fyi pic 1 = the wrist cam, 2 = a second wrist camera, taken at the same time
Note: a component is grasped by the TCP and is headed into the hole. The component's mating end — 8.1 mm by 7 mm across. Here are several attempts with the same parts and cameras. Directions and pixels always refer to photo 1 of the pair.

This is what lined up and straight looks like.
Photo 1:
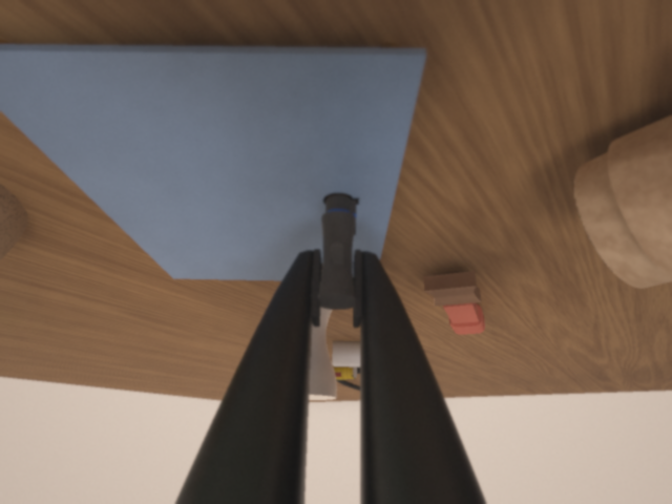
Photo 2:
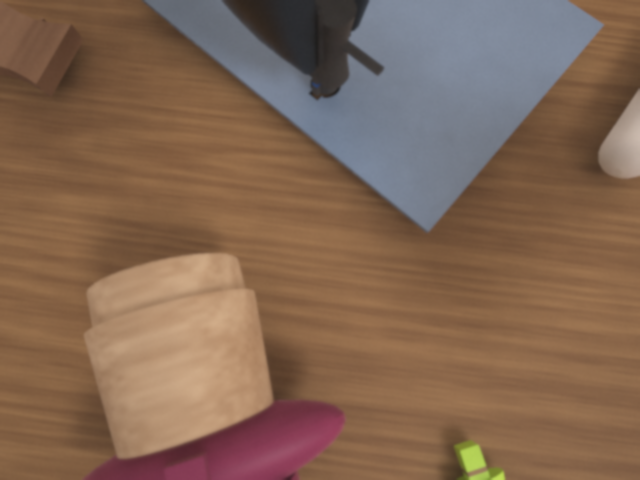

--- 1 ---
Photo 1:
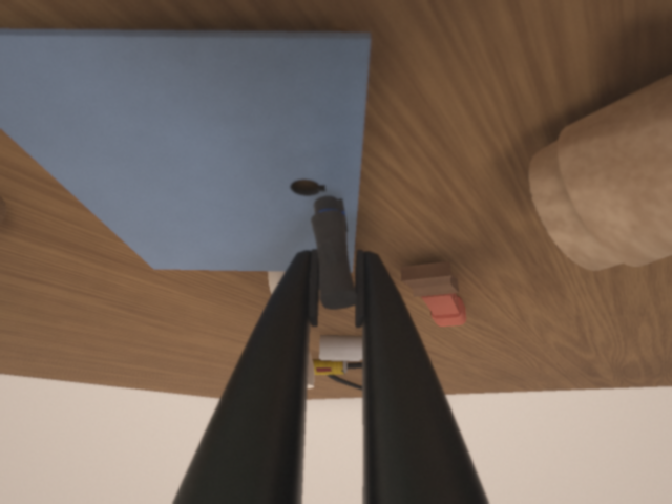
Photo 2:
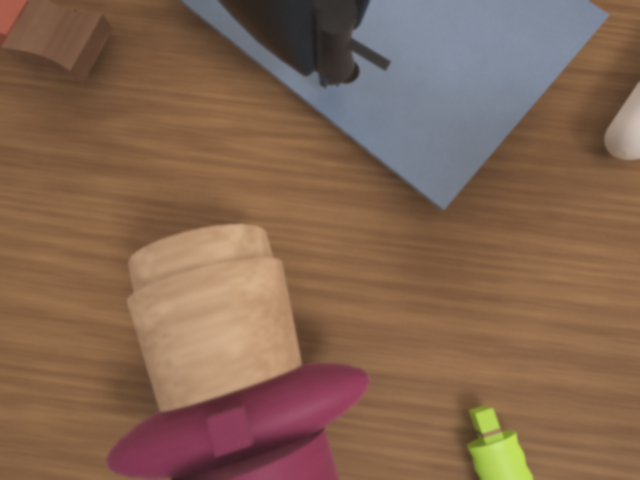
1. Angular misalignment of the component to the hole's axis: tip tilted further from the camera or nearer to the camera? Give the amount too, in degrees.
further, 3.5°
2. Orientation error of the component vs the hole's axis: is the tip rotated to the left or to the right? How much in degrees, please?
left, 8.1°
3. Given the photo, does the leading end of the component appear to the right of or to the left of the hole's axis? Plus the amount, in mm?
right, 5.7 mm
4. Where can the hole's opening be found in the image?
(305, 188)

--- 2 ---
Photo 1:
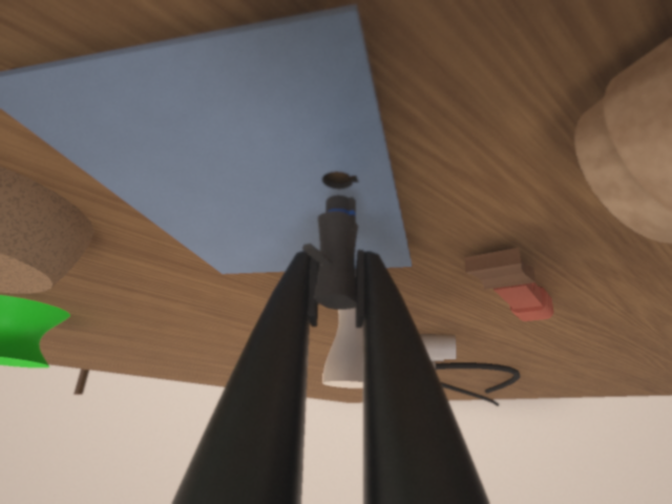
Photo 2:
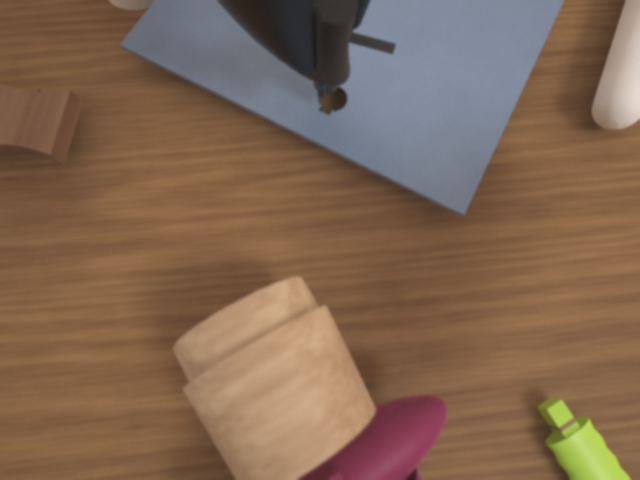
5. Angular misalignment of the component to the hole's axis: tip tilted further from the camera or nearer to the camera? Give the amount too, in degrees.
further, 0.3°
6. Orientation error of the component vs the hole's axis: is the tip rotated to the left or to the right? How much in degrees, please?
left, 1.8°
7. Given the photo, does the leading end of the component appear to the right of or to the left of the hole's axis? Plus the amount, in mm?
right, 0.6 mm
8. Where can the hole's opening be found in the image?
(337, 180)

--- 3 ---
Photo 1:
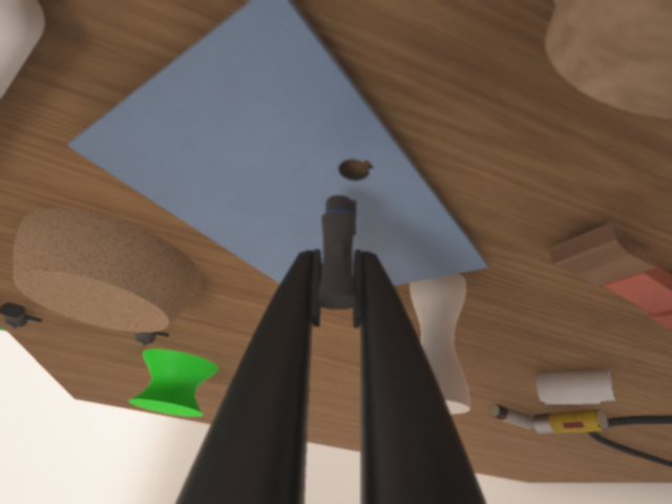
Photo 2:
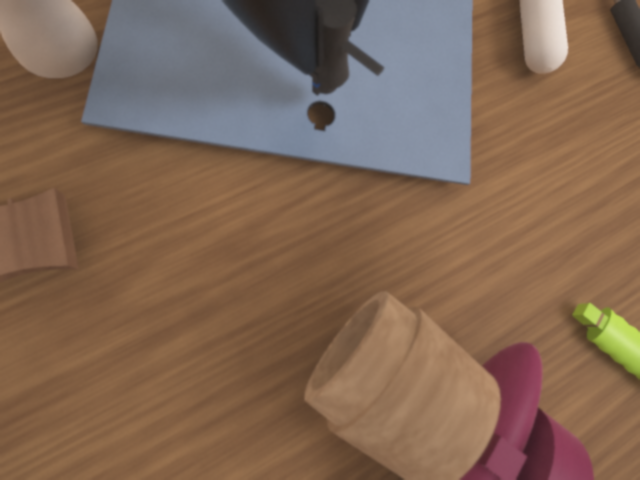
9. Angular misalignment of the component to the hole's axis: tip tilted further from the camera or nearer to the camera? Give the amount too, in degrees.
nearer, 7.0°
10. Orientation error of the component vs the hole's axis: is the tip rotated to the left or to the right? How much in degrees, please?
left, 6.3°
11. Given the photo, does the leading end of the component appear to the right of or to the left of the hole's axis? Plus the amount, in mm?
left, 2.8 mm
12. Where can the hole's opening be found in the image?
(353, 170)
